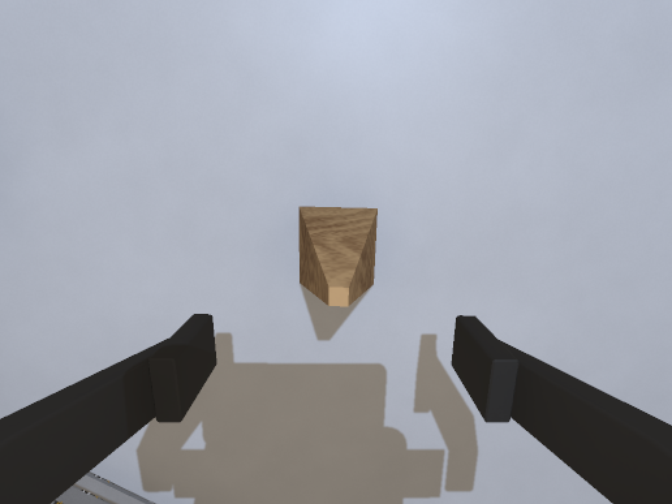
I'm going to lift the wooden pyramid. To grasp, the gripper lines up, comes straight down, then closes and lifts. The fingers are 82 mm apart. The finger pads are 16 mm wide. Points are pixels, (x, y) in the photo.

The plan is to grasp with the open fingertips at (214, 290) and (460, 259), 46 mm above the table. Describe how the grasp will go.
It's held firmly, and lifts cleanly.
